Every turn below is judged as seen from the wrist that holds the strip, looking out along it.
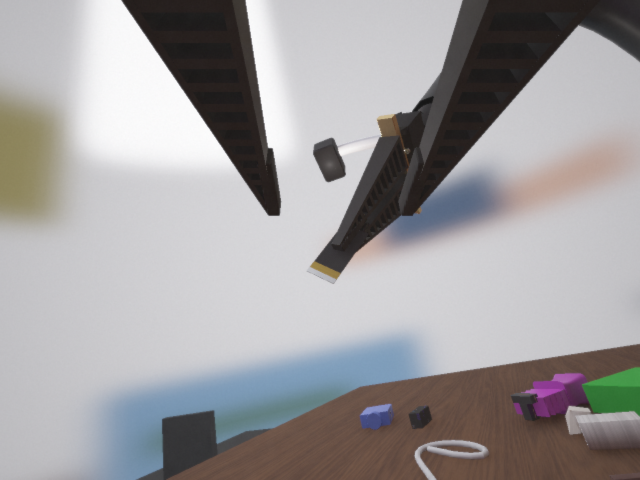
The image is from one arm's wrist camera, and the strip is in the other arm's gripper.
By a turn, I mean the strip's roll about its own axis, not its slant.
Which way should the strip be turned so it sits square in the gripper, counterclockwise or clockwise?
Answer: Clockwise
